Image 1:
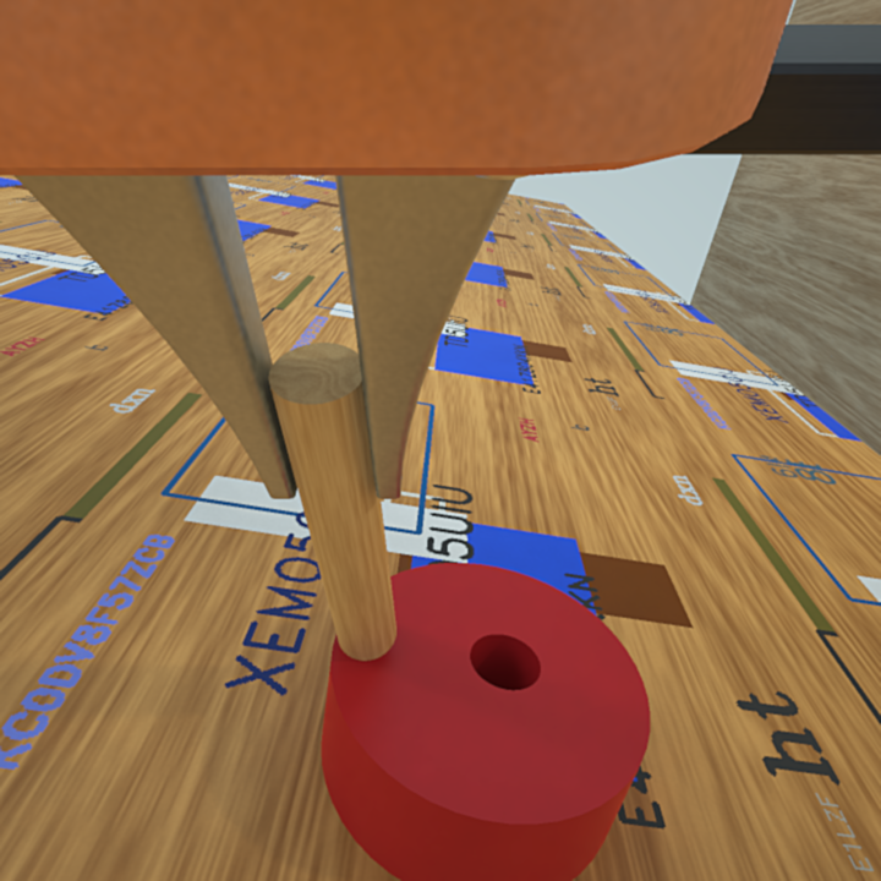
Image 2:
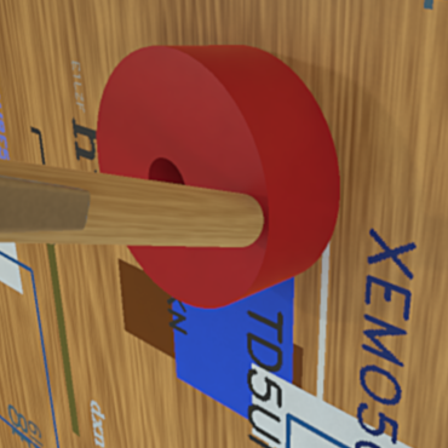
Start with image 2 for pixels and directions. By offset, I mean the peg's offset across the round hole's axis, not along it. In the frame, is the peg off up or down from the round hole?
down
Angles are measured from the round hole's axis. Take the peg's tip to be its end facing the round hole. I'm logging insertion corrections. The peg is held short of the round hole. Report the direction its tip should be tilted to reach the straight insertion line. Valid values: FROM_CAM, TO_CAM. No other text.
TO_CAM
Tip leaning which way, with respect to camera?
Away from the camera.
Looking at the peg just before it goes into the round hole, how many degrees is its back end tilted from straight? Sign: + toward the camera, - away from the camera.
+16°
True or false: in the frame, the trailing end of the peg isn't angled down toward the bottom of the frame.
True
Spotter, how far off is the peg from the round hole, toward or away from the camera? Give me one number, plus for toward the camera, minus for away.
+23.4 mm
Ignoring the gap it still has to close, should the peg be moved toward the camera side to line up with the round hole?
No
